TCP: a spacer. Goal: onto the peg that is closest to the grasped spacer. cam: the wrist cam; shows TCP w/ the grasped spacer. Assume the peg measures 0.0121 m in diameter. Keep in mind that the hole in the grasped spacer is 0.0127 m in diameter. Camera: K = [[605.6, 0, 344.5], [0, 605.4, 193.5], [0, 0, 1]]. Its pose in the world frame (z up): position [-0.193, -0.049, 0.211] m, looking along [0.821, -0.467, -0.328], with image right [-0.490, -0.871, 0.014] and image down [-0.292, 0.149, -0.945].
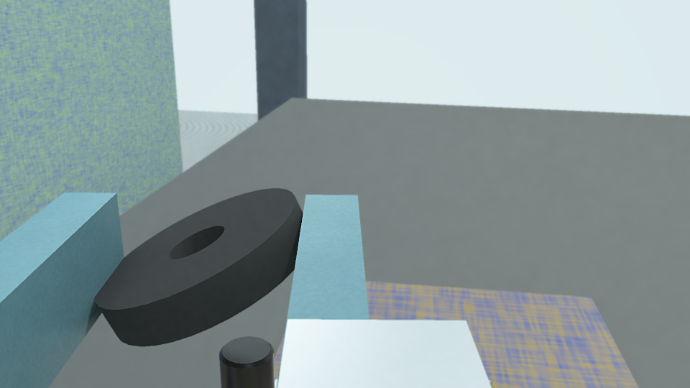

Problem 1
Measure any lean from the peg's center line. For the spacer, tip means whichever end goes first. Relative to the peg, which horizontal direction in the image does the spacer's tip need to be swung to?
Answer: Left
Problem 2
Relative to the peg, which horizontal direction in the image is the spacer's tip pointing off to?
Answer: Right
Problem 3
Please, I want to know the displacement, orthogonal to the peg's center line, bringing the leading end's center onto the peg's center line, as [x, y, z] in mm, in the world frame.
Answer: [-2.7, -5.1, 0.0]
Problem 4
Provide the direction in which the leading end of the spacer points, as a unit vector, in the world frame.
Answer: [-0.17, -0.36, -0.92]
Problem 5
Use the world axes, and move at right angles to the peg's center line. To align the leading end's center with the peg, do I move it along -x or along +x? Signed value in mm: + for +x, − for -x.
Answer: -2.7
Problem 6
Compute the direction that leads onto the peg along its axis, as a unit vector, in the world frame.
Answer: [0.00, 0.00, -1.00]
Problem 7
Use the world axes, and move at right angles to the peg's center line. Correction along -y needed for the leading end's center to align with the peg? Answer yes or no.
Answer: yes
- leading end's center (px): [215, 276]
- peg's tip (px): [246, 349]
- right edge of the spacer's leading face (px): [311, 231]
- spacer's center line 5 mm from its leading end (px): [205, 257]
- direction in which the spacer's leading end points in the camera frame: [0.38, 0.86, 0.33]
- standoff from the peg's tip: 18.0 mm
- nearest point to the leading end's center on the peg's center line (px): [243, 276]
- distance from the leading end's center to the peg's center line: 5.8 mm
